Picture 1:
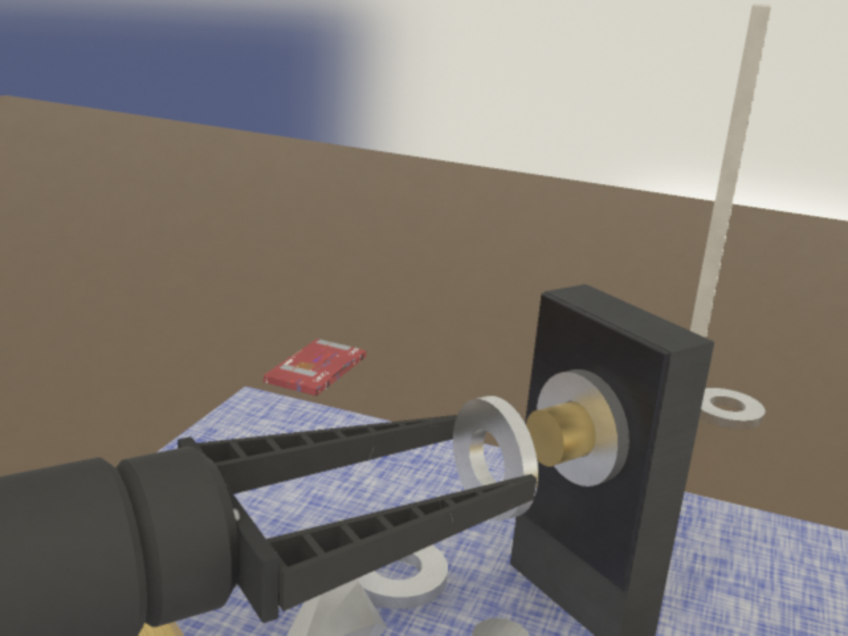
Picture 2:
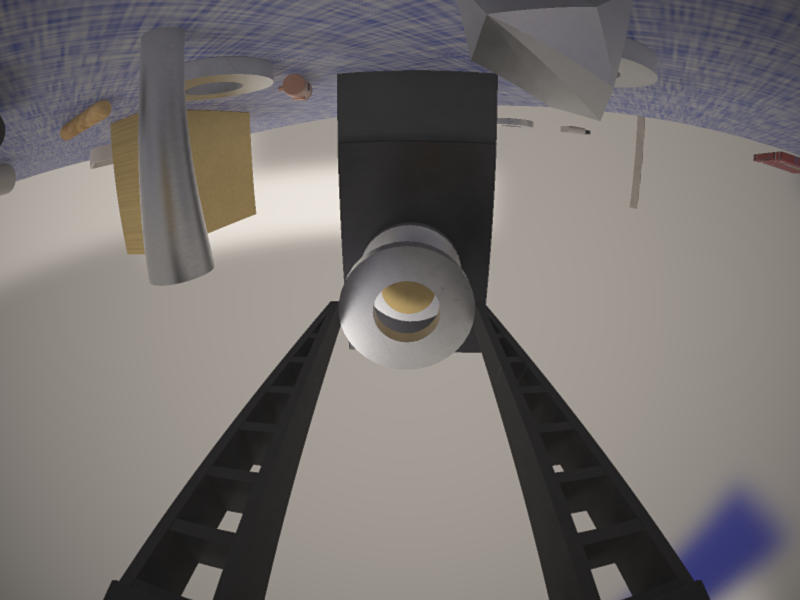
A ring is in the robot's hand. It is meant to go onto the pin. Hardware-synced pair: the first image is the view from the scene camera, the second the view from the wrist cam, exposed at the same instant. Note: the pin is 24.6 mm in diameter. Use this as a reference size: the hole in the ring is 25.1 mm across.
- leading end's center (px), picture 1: [500, 456]
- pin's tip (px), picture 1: [544, 438]
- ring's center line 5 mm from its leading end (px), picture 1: [490, 458]
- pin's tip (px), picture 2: [408, 289]
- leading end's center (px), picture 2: [406, 304]
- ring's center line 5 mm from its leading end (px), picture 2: [406, 310]
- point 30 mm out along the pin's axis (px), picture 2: [404, 319]
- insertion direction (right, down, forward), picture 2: [0.06, -0.42, 0.91]
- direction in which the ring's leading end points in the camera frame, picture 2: [0.00, -0.42, 0.91]
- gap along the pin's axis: 23.2 mm
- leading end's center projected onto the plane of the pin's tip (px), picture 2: [409, 283]
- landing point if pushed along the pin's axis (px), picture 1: [542, 443]
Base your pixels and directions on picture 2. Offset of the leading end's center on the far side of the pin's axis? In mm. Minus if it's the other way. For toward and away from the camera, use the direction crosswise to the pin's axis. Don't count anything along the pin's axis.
-3.1
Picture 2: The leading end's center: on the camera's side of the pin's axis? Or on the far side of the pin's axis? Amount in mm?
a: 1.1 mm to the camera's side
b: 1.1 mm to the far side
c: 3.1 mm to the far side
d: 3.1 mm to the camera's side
d
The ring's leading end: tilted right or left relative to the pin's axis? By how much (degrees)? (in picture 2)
3 degrees left
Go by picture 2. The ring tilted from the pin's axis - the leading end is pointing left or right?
left
